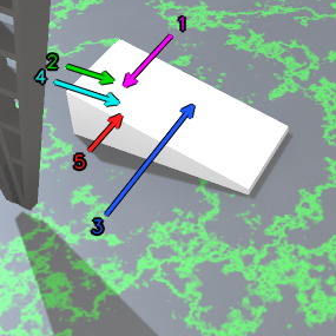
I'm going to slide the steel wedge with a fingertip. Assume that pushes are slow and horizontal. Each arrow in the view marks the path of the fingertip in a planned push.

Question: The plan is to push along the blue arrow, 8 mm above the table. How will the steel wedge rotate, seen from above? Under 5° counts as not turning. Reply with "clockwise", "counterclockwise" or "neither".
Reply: counterclockwise
